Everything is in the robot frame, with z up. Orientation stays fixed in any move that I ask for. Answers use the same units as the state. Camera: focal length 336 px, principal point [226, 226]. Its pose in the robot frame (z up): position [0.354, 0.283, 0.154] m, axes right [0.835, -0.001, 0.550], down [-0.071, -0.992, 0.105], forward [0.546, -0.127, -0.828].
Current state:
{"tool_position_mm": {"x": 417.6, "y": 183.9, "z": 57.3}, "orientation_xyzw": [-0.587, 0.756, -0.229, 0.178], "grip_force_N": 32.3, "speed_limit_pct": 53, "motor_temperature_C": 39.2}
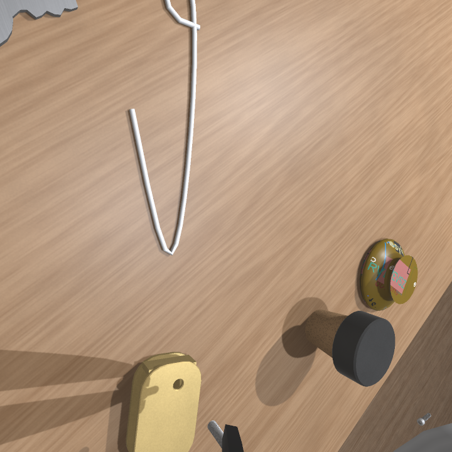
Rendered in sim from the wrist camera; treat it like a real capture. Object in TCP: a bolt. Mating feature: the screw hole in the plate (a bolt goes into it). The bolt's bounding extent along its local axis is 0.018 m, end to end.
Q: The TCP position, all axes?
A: {"x": 417.6, "y": 183.9, "z": 57.3}
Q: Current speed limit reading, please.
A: 53%
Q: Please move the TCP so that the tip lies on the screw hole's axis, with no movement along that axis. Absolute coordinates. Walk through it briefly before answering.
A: Now at {"x": 417.6, "y": 183.9, "z": 57.3}
Move by {"x": 0.8, "y": -0.2, "z": 0.0}
x: 417.6 + 0.8 = 418.4
y: 183.9 - 0.2 = 183.7
z: 57.3 + 0.0 = 57.3
Answer: {"x": 418.4, "y": 183.7, "z": 57.3}
